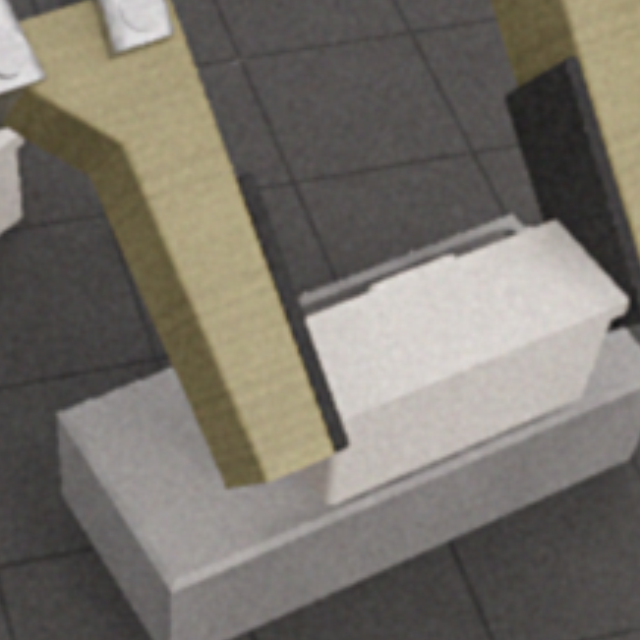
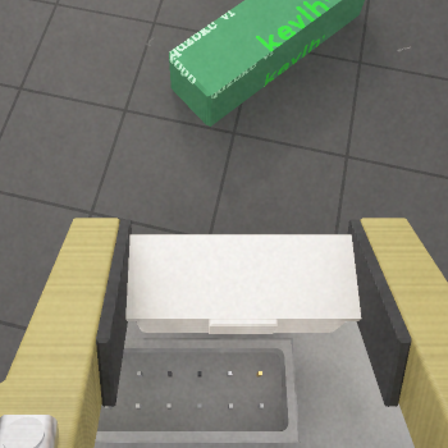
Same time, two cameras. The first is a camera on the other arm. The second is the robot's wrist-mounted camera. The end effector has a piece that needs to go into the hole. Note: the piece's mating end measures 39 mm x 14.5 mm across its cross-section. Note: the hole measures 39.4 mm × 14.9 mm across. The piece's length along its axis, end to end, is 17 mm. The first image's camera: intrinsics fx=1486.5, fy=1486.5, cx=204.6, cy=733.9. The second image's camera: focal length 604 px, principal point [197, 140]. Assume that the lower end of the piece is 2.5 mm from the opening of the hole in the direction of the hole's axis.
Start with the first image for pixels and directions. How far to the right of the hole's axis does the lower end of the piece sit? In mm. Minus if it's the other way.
4.1

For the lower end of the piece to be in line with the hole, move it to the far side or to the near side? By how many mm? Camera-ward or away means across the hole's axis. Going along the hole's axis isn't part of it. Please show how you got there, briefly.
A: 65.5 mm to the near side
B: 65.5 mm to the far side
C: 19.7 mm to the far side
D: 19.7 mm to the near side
Lower end at [428, 410], hole at [420, 307]
Gap along the axis ≈ 2.5 mm
Pushed straight in, it lands at [424, 424]
Its miss has a component of 113.1 px to the near side
Scale that way ≈ 5.73 px/mm
Offset = 113.1 / 5.73 = 19.7 mm
=> C
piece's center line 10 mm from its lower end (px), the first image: [442, 355]
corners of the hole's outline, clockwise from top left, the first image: [265, 320], [509, 224], [571, 295], [323, 397]
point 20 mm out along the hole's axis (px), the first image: [446, 188]
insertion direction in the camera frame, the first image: [-0.04, 0.48, 0.88]
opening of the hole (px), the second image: [184, 388]
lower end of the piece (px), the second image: [236, 295]
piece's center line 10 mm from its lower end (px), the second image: [239, 284]
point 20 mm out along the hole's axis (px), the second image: [182, 379]
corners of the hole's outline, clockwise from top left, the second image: [85, 348], [284, 348], [289, 431], [78, 431]
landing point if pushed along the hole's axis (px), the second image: [235, 298]
